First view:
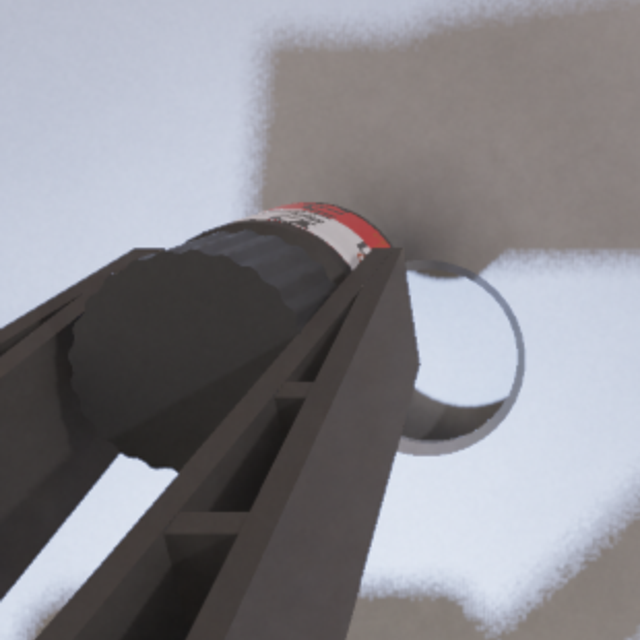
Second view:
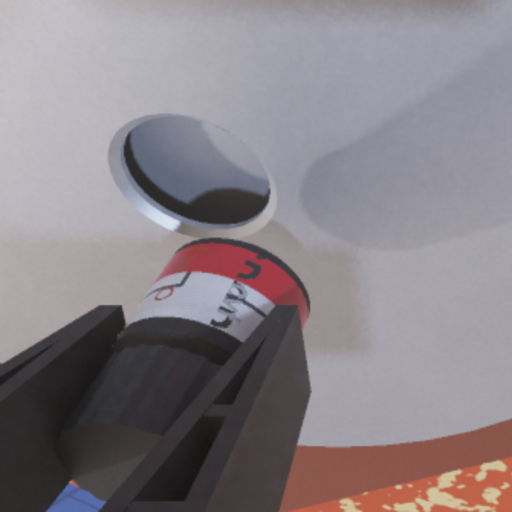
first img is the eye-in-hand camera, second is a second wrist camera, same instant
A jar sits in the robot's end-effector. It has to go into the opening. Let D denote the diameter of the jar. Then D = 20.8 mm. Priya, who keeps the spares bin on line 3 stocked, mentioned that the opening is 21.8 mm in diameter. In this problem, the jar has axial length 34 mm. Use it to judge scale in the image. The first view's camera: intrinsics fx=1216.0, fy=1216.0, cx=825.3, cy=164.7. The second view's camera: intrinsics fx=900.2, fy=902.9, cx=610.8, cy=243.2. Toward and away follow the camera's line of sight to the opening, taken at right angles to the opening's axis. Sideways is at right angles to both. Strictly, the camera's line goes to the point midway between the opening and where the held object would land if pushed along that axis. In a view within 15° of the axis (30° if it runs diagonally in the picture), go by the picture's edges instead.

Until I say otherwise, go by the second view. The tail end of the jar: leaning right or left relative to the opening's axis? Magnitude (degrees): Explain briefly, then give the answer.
Leading end at (245, 281)
20 mm back along its center line: (186, 385)
If it were straight, that would be at (197, 389)
The difference has a component of 11.4 px left
At about 8.02 px/mm, that's 11.4 / 8.02 = 1.4 mm
Its tail end leans asin(1.4 / 20) = 4° that way, so its leading end points right
Answer: 4 degrees left

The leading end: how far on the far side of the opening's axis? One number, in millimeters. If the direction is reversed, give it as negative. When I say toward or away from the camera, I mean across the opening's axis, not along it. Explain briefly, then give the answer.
The second view: leading end at (245, 281), opening at (193, 180)
The first view: leading end at (318, 290), opening at (425, 358)
Let g be the gap along the axis, d the offset away from the second view's camera, and s the offset to the right in the second view
s ≈ 12.7 mm
In the second view it looks 10.0 mm out along the axis: 0.72 g + 0.69 d - 0.04 s = 10.0
In the first view it looks 5.3 mm out along the axis: 0.35 g - 0.87 d + 0.36 s = 5.3
Solving: g = 11.1 mm, d = 3.6 mm
Answer: 3.6

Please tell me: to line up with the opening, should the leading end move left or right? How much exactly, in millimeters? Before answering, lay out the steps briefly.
Leading end at (245, 281), opening at (193, 180)
Gap along the axis ≈ 11.1 mm
Pushed straight in, it lands at (267, 231)
Its miss has a component of 88.9 px right
Scale that way ≈ 6.97 px/mm
Offset = 88.9 / 6.97 = 12.8 mm
Answer: 12.8 mm left
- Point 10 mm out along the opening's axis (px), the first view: (399, 376)
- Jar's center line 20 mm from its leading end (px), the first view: (250, 328)
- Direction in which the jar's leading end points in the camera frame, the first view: [-0.08, -0.08, 0.99]
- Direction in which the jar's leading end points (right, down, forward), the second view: [0.08, -0.65, 0.75]
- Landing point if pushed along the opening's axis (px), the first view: (354, 277)
